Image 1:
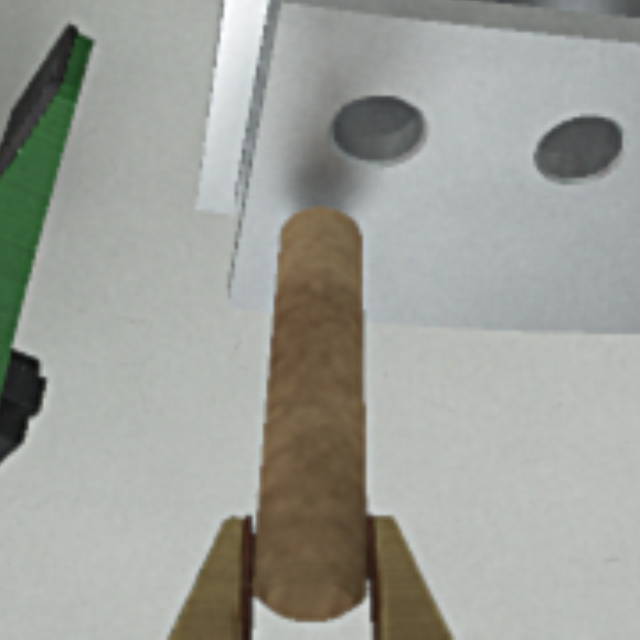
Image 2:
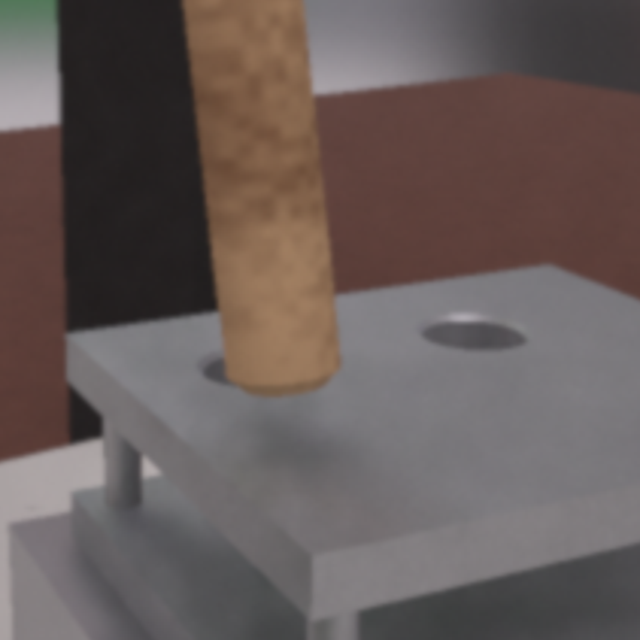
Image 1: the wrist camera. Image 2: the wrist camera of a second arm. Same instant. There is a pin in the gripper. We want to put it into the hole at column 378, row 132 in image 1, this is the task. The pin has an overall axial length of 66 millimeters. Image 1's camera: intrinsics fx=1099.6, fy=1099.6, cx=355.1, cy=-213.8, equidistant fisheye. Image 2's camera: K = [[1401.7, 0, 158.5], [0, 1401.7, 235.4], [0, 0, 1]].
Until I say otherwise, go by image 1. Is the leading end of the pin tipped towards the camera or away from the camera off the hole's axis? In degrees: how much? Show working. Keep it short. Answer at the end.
If it were straight, the pin would be seen about 48° from end-on
It's seen about 38° from end-on
Its rear end leans 48 - 38 = 10° towards the camera, so its leading end points away from the camera
So: Away, 10°
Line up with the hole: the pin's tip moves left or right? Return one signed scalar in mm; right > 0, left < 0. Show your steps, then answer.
Leading end at [321, 232], hole at [378, 132]
Gap along the axis ≈ 4.6 mm
Pushed straight in, it lands at [320, 210]
Its miss has a component of 59.8 px left
Scale that way ≈ 6.73 px/mm
Offset = 59.8 / 6.73 = 8.9 mm
So: 8.9
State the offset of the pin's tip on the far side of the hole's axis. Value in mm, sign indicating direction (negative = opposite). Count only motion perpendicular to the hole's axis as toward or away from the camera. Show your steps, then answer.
Image 1: leading end at [321, 232], hole at [378, 132]
Image 2: leading end at [285, 385], hole at [257, 366]
Let g be the gap along the axis, d the offset away from image 1's camera, and s the offset to the right in image 1
s ≈ -8.9 mm
In image 1 it looks 14.7 mm out along the axis: 0.68 g + 0.74 d + 0.03 s = 14.7
In image 2 it looks -2.0 mm out along the axis: 0.94 g - 0.27 d + 0.22 s = -2.0
Solving: g = 4.6 mm, d = 16.0 mm
So: 16.0
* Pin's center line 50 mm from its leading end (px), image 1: [312, 489]
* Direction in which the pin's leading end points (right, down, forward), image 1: [-0.01, -0.26, 0.97]
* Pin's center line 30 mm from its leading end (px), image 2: [254, 106]
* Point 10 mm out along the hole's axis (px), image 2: [257, 287]
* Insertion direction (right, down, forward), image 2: [0.01, 0.97, 0.26]
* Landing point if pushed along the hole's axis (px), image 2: [285, 425]
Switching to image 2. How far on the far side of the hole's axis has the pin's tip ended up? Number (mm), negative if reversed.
-18.1
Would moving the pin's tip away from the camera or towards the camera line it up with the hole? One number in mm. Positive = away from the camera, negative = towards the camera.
18.1
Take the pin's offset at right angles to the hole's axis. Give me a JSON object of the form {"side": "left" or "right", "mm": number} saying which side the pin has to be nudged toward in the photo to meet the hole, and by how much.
{"side": "left", "mm": 3.2}
